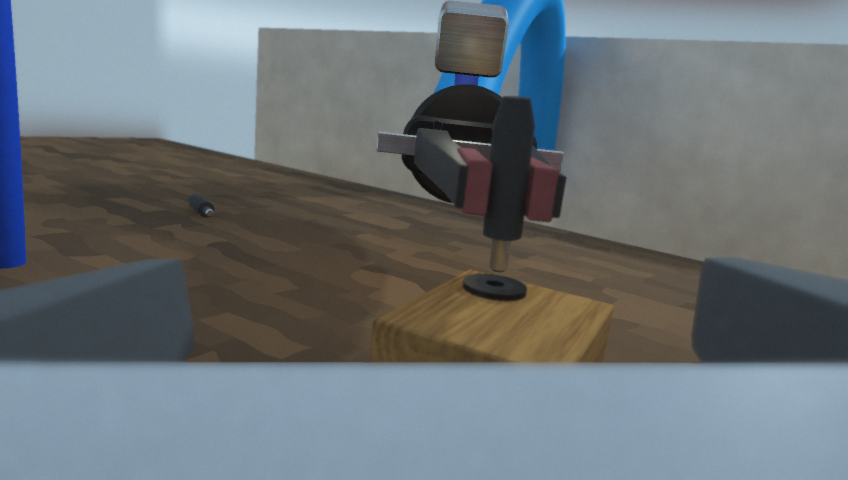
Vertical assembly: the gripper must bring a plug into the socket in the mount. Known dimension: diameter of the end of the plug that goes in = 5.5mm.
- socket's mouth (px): [495, 283]
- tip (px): [498, 269]
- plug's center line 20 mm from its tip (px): [505, 204]
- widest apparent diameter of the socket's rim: 19 px
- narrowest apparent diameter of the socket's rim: 6 px
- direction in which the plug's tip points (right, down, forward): [-0.06, 0.94, 0.34]
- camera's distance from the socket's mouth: 16.9 cm
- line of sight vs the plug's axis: 68°

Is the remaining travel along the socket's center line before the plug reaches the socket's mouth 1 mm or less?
no
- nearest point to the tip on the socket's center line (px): [497, 268]
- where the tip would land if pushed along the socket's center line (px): [496, 285]

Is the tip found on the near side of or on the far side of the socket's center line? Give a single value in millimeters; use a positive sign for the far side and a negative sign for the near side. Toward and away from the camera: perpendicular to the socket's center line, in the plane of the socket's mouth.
-2

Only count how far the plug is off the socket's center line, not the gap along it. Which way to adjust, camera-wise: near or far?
Far.

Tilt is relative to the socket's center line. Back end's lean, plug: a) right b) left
b

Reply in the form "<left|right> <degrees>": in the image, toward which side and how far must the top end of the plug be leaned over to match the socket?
right 2

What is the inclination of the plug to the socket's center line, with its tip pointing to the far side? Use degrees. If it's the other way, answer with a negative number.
+6

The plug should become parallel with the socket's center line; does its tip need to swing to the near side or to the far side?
near side
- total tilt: 6°
